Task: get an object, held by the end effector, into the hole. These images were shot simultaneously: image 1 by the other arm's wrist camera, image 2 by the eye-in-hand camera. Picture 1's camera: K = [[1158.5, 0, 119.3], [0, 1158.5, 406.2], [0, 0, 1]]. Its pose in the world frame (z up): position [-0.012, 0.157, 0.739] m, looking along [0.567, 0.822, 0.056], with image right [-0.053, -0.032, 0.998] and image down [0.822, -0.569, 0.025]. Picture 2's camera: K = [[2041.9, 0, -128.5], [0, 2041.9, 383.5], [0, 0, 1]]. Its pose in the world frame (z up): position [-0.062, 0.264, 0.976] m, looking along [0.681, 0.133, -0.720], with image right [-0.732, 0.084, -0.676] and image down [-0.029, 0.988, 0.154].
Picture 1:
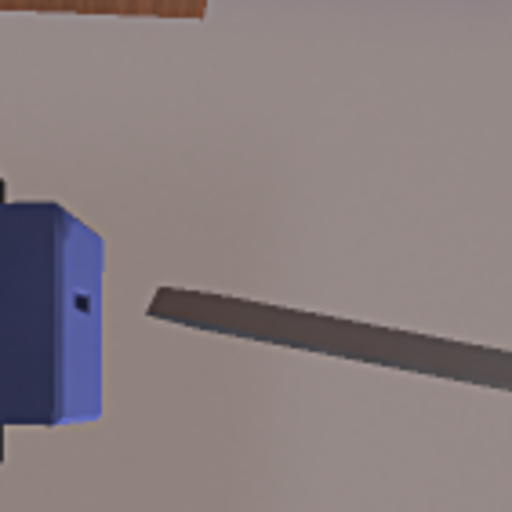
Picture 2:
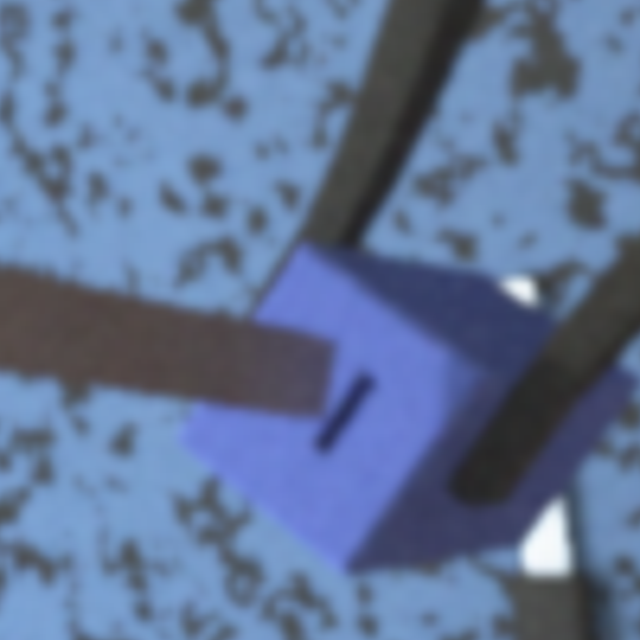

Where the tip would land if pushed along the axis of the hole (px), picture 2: [364, 381]
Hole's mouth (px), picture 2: [345, 413]
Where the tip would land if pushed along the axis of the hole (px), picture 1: [76, 300]
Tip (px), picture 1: [152, 300]
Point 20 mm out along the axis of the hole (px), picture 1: [216, 300]
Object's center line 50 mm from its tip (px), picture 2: [76, 334]
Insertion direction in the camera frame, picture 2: [0.58, 0.01, 0.82]

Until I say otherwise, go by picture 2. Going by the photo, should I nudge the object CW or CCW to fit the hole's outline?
Nudge it 27° CW.

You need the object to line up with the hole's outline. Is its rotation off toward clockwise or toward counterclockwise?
It's off toward counterclockwise.
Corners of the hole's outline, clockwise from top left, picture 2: [363, 369], [378, 380], [326, 456], [312, 445]

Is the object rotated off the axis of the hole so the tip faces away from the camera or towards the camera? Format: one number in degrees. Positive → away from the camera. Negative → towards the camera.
-10

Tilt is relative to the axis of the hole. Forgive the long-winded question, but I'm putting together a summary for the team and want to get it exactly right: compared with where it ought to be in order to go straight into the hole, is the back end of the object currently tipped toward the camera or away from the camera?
Away
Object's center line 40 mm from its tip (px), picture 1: [431, 355]
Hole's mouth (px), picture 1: [82, 301]

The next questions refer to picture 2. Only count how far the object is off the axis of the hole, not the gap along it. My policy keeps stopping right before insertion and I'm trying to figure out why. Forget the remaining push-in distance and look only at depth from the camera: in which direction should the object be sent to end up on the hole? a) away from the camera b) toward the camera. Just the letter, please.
a

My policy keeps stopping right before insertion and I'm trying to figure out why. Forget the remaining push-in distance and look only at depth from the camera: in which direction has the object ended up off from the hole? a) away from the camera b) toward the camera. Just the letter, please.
b
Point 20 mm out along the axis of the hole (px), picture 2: [282, 413]
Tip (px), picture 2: [330, 380]
